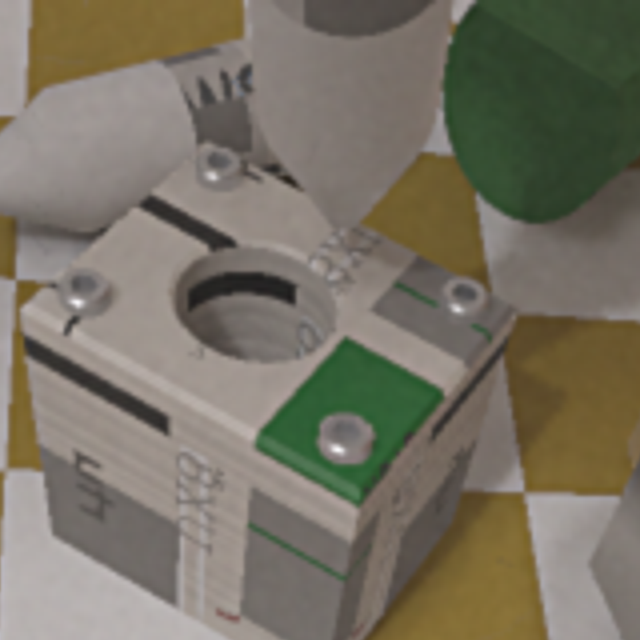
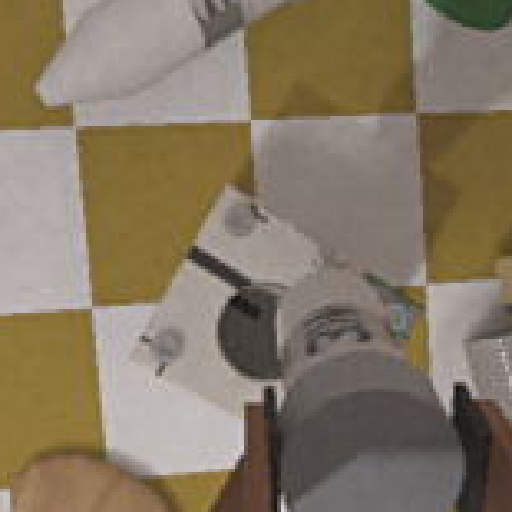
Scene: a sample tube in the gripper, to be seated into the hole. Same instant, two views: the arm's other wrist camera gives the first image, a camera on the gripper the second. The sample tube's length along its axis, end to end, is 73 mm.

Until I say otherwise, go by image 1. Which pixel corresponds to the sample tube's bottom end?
(343, 209)
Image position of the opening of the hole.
(256, 299)
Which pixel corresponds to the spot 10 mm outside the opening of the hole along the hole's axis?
(262, 217)
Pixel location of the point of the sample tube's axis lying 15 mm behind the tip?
(346, 112)
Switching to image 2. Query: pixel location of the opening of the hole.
(267, 331)
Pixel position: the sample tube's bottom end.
(321, 292)
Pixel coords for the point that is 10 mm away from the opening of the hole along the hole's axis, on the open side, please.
(275, 329)
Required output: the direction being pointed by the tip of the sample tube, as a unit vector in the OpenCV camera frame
[-0.04, -0.46, 0.89]
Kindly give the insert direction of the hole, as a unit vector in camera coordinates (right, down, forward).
[-0.16, -0.10, 0.98]
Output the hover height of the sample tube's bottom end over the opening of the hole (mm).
7.2
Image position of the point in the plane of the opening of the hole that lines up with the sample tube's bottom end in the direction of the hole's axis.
(314, 294)
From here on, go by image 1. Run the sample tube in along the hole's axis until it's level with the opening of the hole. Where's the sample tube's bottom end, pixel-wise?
(335, 267)
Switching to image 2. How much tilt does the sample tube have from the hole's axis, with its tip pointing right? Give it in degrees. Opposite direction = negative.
6
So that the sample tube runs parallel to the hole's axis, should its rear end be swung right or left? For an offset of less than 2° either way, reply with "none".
Right
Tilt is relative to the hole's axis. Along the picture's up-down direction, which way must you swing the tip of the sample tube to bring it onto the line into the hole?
Downward
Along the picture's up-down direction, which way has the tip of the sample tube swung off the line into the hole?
Upward
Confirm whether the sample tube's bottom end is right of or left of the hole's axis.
Right
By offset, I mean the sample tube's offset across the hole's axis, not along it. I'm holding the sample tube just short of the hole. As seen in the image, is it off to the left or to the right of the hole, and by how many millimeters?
To the right, 9.6 mm
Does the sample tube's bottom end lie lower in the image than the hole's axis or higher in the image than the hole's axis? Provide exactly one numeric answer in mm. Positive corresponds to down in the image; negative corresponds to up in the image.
-7.3
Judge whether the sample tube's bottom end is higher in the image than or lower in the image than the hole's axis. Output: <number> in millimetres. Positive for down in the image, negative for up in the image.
-7.3
